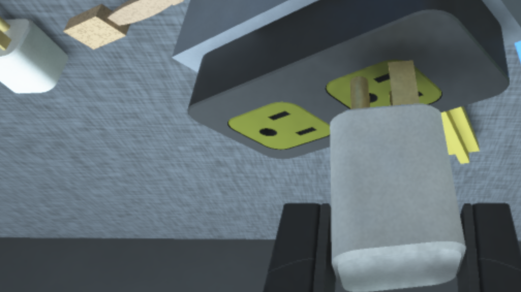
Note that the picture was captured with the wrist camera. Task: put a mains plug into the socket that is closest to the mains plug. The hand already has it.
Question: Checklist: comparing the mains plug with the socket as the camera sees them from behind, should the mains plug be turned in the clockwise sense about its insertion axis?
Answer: No
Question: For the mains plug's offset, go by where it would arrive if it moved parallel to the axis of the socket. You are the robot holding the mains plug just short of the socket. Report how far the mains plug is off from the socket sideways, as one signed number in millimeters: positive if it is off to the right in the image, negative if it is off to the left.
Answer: -1.0 mm
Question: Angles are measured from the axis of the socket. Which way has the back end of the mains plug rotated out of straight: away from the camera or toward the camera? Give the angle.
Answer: Toward the camera, 4°
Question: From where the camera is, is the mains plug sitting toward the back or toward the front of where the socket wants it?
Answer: front
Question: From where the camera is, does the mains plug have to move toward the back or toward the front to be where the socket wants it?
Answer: back
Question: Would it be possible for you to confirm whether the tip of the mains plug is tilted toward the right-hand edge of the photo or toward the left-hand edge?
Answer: It is tilted toward the left-hand edge.
